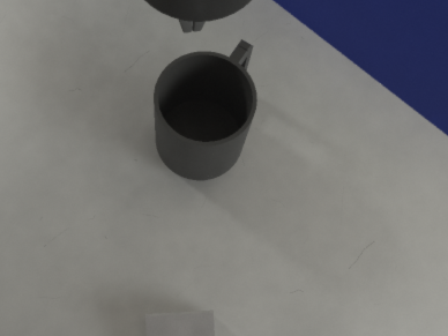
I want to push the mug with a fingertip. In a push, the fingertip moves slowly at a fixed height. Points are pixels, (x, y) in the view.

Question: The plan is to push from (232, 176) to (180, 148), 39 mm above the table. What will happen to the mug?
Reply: It slides, and turns clockwise by about 35° (seen from above).
